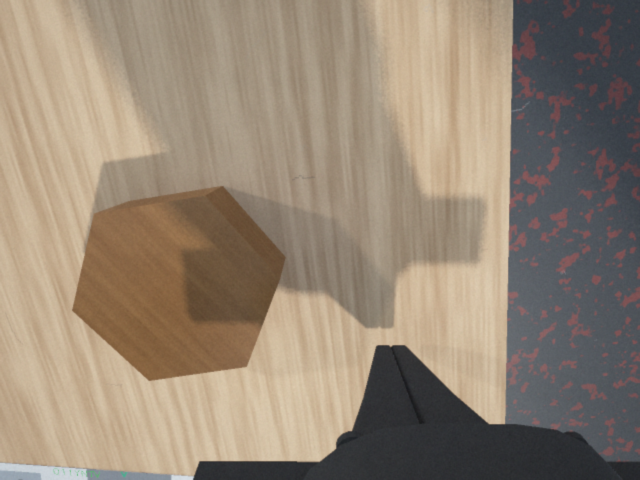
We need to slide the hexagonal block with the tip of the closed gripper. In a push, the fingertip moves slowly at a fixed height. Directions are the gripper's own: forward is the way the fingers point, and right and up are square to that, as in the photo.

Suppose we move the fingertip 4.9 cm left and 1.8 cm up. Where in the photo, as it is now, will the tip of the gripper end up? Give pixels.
(225, 293)

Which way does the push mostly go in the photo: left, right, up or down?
left

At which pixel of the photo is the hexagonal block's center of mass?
(186, 281)

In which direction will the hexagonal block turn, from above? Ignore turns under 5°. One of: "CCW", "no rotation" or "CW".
no rotation

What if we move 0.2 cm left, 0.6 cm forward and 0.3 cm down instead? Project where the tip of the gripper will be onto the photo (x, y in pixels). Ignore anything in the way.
(380, 346)
